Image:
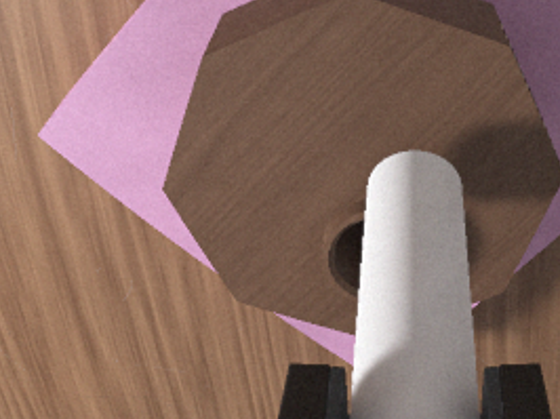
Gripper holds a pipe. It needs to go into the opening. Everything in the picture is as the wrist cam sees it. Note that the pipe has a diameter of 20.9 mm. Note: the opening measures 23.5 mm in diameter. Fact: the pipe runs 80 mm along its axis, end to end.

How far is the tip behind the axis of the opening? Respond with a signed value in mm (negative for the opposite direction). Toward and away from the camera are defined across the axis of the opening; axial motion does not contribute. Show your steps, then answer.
Tip at (414, 190), opening at (383, 260)
Gap along the axis ≈ 4.8 mm
Pushed straight in, it lands at (413, 179)
Its miss has a component of 79.8 px toward the viewer
Scale that way ≈ 3.56 px/mm
Offset = 79.8 / 3.56 = 22.4 mm
Answer: -22.4
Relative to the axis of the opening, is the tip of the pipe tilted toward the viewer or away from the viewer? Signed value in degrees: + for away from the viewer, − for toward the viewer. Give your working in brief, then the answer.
Tip at (414, 190)
50 mm back along its center line: (414, 351)
If it were straight, that would be at (427, 337)
The difference has a component of 13.5 px away from the viewer
At about 4.21 px/mm, that's 13.5 / 4.21 = 3.2 mm
Its tail end leans asin(3.2 / 50) = 4° that way, so its tip points toward the viewer
Answer: -4
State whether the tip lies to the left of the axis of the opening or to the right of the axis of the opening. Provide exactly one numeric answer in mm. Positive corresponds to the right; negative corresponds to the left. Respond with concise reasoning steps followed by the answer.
Tip at (414, 190), opening at (383, 260)
Gap along the axis ≈ 4.8 mm
Pushed straight in, it lands at (413, 179)
Its miss has a component of 34.9 px to the right
Scale that way ≈ 4.32 px/mm
Offset = 34.9 / 4.32 = 8.1 mm
Answer: 8.1
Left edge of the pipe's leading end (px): (367, 191)
